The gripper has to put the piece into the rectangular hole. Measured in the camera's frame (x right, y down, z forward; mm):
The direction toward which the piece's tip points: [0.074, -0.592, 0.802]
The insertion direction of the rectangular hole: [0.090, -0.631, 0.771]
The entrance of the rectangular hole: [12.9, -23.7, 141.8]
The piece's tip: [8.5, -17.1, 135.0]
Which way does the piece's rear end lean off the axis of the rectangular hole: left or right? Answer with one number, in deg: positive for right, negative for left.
1
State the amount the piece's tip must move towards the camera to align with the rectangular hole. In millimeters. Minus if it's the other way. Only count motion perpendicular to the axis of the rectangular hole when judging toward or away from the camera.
0.8
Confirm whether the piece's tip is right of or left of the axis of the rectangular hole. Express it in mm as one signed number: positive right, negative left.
-3.6
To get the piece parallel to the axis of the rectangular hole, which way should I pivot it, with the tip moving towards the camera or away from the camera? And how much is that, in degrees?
Towards, 3 degrees
